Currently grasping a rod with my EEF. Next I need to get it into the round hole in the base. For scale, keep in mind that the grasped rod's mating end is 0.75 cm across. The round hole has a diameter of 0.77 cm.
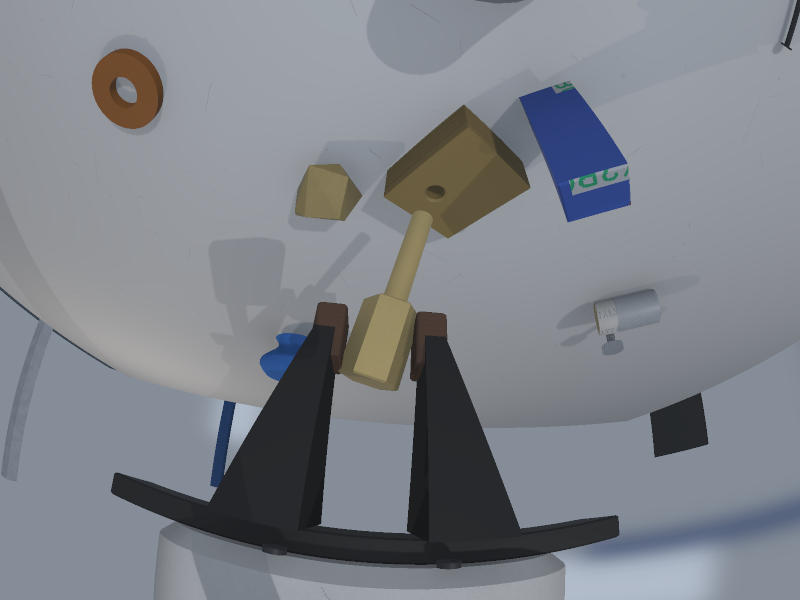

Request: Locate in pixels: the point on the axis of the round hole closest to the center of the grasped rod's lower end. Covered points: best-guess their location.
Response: (436, 229)

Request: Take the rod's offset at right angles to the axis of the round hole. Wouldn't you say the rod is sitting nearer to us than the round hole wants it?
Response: Yes

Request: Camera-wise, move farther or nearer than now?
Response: Farther

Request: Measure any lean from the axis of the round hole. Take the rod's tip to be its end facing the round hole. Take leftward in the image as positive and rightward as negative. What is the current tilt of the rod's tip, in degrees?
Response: -14°

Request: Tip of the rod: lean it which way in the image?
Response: Left

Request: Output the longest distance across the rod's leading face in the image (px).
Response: 21 px

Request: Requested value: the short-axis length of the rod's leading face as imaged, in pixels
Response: 13 px

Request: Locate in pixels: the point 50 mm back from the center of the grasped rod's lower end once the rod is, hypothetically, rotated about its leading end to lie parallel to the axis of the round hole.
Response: (418, 353)

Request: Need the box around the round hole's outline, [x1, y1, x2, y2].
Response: [426, 186, 445, 200]

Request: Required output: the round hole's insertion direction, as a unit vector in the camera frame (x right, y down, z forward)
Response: [0.06, -0.86, 0.50]

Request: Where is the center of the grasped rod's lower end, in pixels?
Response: (422, 217)

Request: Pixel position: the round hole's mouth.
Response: (435, 193)

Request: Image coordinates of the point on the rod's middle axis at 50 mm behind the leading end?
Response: (377, 351)

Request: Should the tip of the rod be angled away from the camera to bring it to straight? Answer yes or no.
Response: yes

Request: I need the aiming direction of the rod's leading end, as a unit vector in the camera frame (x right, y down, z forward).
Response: [0.29, -0.86, 0.41]

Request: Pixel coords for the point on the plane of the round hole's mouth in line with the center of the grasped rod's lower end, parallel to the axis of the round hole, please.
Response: (423, 182)
